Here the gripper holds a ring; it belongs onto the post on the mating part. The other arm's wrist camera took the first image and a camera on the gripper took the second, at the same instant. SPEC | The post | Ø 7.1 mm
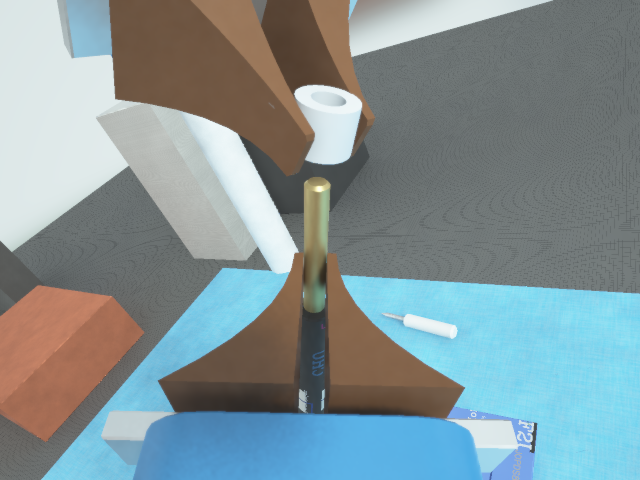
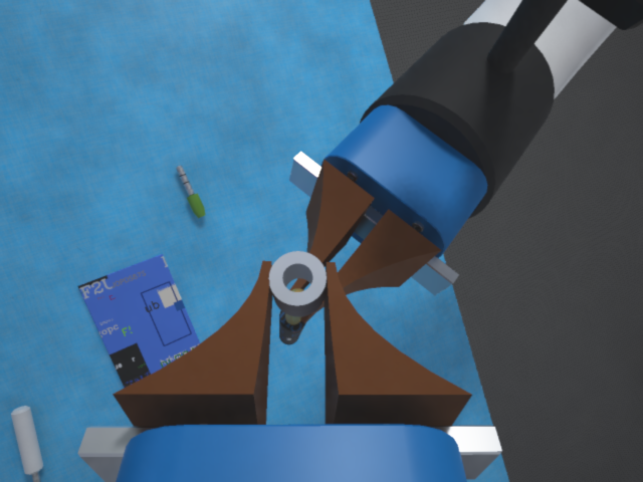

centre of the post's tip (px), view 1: (317, 181)
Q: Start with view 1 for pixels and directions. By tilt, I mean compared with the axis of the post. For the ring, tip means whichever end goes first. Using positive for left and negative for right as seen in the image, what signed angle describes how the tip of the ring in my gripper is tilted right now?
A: 8°
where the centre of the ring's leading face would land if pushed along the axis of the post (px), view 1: (318, 182)
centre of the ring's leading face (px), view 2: (299, 291)
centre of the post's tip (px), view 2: (298, 298)
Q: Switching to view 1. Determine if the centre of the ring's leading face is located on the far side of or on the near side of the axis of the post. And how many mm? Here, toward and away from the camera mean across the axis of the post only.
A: 0 mm
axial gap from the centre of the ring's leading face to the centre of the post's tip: 10 mm
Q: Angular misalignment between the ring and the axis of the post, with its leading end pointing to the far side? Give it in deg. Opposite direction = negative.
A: 2
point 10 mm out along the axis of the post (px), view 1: (318, 147)
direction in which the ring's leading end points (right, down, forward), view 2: [-0.01, 0.40, 0.92]
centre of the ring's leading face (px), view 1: (319, 148)
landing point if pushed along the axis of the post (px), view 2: (298, 296)
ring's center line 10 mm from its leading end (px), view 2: (298, 281)
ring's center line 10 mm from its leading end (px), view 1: (326, 111)
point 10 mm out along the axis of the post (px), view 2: (299, 293)
